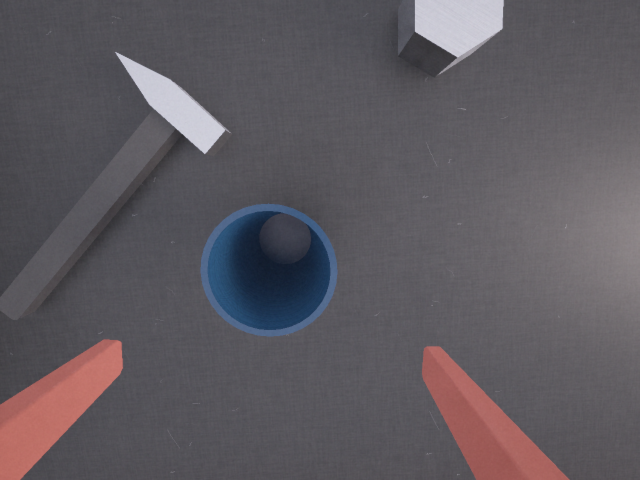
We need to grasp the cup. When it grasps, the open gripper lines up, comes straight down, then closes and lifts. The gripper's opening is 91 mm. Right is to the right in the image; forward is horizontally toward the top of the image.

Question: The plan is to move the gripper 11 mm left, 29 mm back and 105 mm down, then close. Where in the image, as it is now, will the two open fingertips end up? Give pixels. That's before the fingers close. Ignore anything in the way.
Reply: (199, 315) and (349, 319)

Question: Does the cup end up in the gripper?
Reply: No

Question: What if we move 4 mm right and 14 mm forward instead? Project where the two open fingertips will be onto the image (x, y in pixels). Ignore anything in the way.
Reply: (130, 311) and (437, 318)

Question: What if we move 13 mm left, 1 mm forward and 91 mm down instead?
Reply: (186, 274) and (349, 278)

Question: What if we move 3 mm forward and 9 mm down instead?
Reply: (136, 331) and (414, 337)

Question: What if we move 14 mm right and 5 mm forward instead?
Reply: (166, 338) and (468, 344)

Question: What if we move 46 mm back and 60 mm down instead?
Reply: (196, 383) and (380, 386)

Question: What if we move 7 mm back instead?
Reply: (124, 377) and (421, 383)

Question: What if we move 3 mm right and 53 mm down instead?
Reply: (192, 298) and (394, 303)
